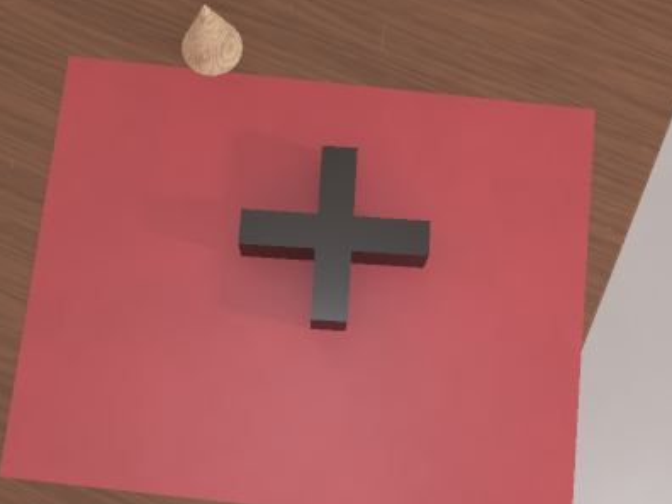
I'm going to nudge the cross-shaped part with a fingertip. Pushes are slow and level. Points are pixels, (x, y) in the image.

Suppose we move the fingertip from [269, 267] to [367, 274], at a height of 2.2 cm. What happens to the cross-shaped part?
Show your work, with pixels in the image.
In the image, it goes mostly right.
The center of mass is at [333, 238].
The push's line passes below the center of mass.
Pushing right, below the center of mass, turns it counterclockwise.
Answer: It slides, and turns counterclockwise by about 30° (seen from above).
